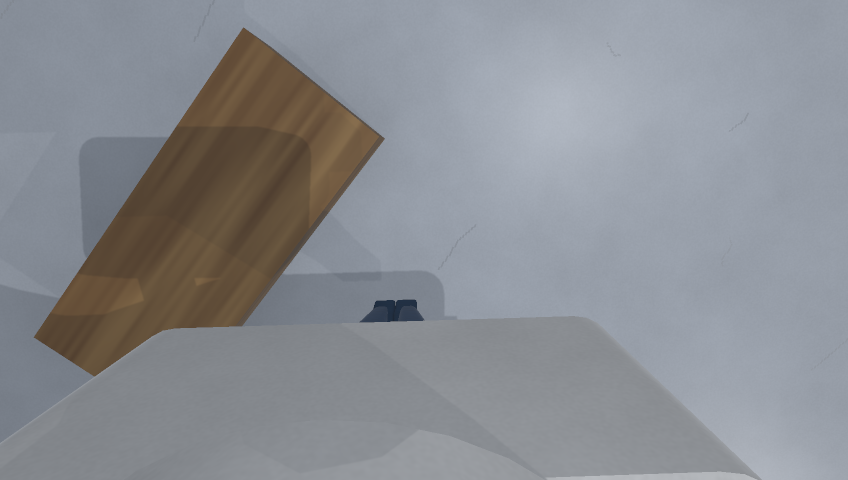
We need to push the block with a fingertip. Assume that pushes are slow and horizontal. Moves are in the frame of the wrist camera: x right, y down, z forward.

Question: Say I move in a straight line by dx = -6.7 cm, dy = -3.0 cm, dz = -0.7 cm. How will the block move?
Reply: It slides along with almost no turn.

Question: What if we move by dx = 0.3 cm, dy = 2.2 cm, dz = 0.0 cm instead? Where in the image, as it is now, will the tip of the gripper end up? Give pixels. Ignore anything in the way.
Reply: (404, 366)
